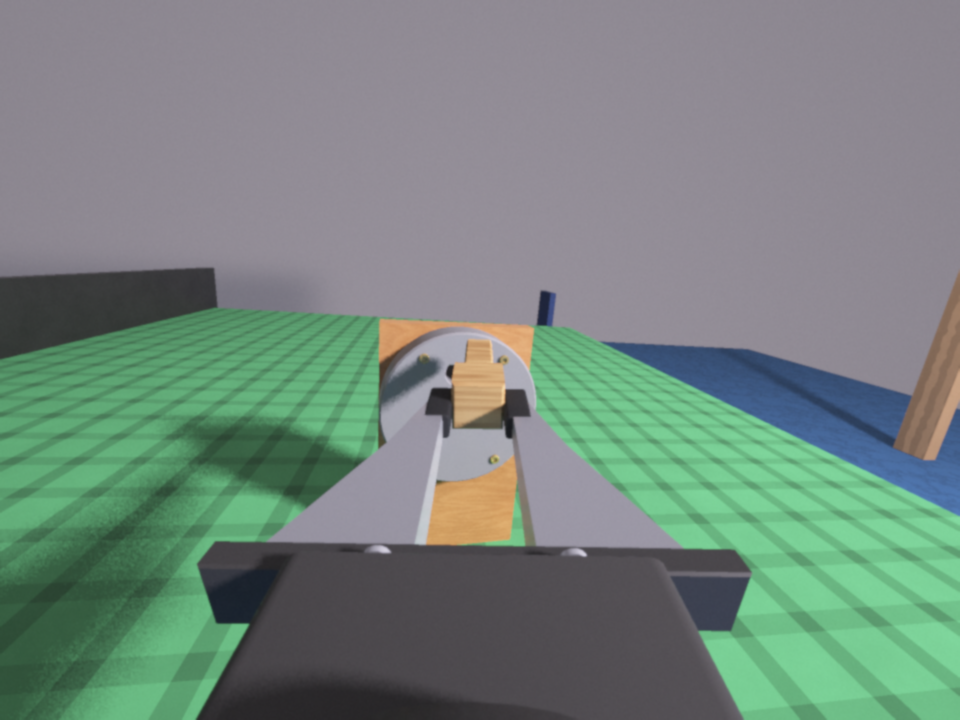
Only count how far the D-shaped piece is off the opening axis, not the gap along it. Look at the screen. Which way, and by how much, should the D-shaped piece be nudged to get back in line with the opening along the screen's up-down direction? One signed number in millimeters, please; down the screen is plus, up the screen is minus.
+20 mm
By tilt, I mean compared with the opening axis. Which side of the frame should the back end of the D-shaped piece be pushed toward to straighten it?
Right
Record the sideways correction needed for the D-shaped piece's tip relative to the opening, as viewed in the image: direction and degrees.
Left, 13.2°
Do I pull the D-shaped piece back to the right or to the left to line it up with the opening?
left
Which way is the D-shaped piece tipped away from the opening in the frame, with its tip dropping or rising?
rising
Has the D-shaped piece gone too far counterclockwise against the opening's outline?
Yes
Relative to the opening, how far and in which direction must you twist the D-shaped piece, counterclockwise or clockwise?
Twist it 4.2° clockwise.
